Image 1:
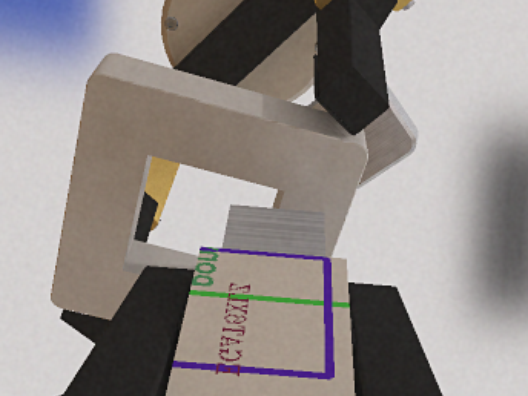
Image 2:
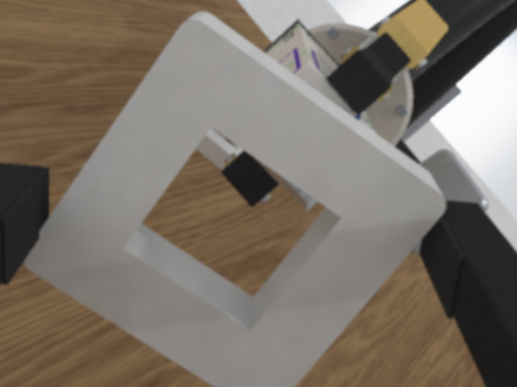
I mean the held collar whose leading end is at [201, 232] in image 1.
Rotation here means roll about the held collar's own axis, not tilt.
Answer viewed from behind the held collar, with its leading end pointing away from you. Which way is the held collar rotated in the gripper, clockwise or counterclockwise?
clockwise

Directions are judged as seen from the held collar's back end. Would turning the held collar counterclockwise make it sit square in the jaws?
yes

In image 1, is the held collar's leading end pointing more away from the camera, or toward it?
toward

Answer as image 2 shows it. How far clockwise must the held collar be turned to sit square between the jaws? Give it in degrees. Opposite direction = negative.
-30.5

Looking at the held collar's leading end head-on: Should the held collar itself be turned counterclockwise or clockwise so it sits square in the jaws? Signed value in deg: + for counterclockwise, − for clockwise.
-30.5
